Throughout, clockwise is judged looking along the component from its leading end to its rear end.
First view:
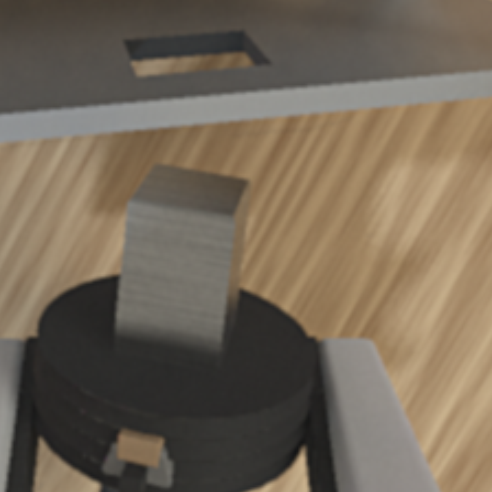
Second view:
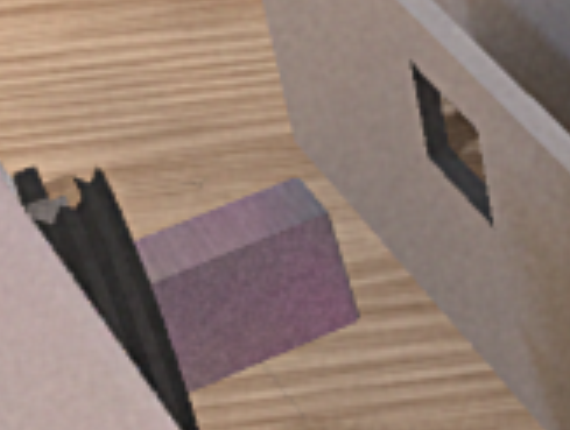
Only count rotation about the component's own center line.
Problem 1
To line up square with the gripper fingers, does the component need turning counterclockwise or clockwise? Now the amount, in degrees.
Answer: Counterclockwise, 13°
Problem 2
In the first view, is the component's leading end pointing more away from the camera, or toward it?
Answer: Toward
